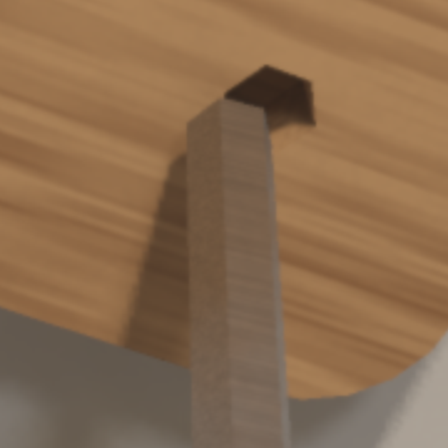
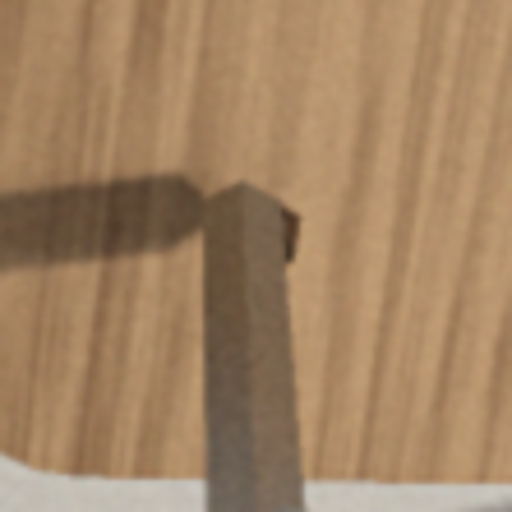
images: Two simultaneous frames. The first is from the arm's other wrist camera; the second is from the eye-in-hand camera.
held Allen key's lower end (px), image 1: (229, 131)
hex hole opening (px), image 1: (270, 110)
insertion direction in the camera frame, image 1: [-0.08, -0.54, 0.84]
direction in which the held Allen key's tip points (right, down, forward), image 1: [-0.01, -0.64, 0.77]
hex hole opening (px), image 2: (255, 237)
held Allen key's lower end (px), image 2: (241, 217)
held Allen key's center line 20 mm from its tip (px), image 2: (248, 376)
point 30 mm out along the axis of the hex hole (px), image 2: (342, 506)
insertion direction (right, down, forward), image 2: [-0.14, -0.32, 0.94]
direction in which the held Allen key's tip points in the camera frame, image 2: [0.00, -0.28, 0.96]
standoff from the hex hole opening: 2.0 mm
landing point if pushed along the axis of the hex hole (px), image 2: (237, 203)
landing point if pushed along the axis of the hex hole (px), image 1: (226, 118)

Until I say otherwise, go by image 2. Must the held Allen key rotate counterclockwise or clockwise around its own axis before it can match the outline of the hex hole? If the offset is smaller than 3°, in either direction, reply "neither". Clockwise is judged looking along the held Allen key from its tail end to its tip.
clockwise

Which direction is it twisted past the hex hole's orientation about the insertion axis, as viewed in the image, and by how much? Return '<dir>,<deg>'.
counterclockwise,7

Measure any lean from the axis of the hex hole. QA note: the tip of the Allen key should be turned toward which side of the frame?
Left

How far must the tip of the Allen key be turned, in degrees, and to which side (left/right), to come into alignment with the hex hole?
7 degrees, left

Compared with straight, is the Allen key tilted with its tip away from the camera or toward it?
It's tilted with its tip away from the camera.

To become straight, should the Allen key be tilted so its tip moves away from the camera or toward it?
It should be tilted so its tip moves toward the camera.

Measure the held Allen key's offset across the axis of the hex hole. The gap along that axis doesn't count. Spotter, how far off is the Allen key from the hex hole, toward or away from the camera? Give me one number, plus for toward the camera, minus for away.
+3.0 mm
